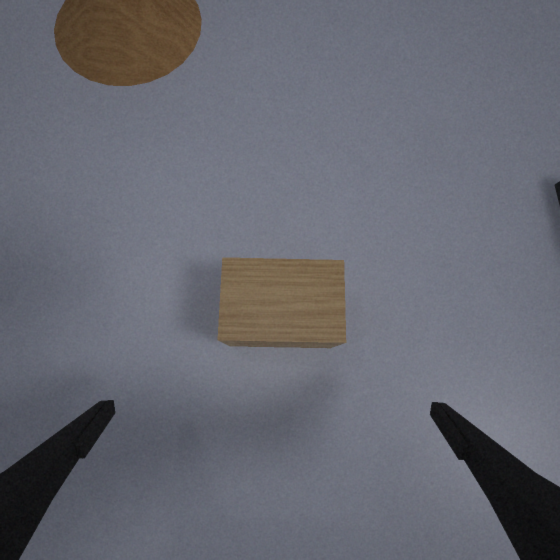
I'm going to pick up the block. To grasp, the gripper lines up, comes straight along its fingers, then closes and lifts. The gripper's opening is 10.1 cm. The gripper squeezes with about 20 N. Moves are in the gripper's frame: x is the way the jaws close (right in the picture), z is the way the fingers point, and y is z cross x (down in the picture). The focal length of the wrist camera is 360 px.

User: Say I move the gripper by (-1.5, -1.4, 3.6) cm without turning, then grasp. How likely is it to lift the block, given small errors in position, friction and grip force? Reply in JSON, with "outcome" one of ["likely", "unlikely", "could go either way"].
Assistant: {"outcome": "likely"}
